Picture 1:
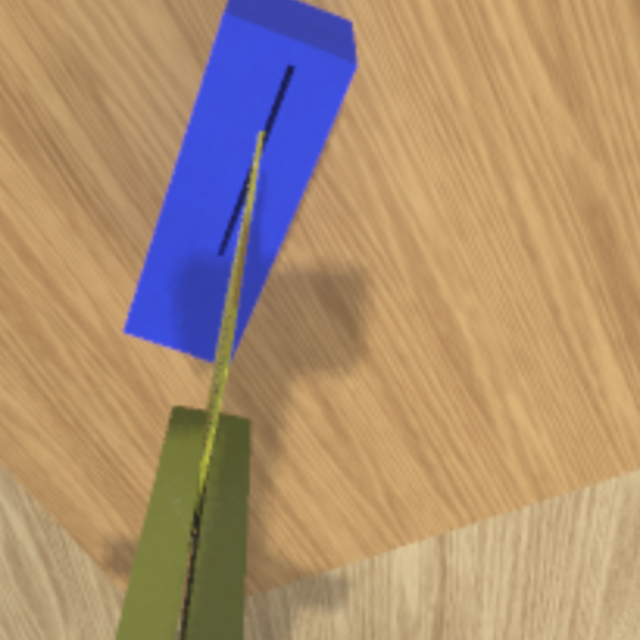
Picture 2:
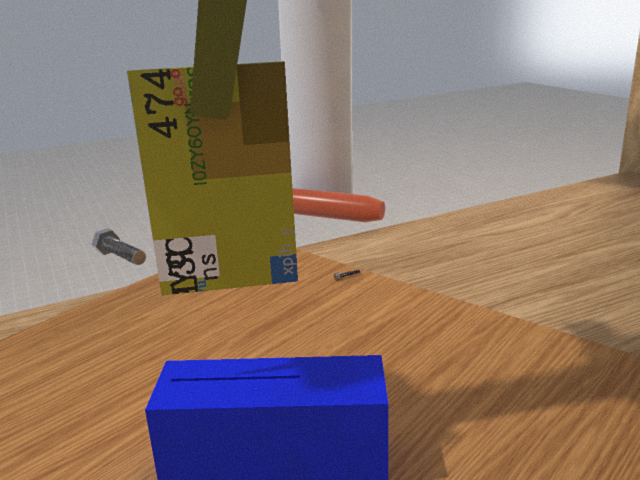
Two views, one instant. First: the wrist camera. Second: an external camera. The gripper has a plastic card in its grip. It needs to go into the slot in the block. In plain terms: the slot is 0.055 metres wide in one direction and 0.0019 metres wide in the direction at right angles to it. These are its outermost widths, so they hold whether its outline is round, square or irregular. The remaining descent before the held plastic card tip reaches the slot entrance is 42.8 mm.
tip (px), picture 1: (238, 247)
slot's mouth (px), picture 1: (253, 167)
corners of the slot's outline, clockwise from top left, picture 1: (287, 65), (295, 68), (223, 255), (217, 253)
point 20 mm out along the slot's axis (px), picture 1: (248, 198)
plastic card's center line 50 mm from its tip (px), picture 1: (218, 370)
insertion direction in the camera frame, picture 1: [0.10, -0.62, 0.78]
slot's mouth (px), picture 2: (235, 378)
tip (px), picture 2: (230, 288)
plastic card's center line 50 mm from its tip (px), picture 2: (217, 166)
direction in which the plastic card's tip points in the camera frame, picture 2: [0.04, 0.92, 0.38]
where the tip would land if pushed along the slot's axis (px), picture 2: (240, 378)
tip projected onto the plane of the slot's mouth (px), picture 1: (250, 175)

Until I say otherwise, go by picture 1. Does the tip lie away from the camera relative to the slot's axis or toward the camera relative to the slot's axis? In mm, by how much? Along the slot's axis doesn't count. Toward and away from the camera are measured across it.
away, 2.2 mm

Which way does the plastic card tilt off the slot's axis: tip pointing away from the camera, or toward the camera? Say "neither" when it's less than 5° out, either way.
neither

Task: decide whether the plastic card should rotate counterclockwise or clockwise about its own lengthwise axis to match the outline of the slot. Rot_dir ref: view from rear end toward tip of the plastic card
clockwise

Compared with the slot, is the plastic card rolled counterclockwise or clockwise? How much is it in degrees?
counterclockwise, 9°
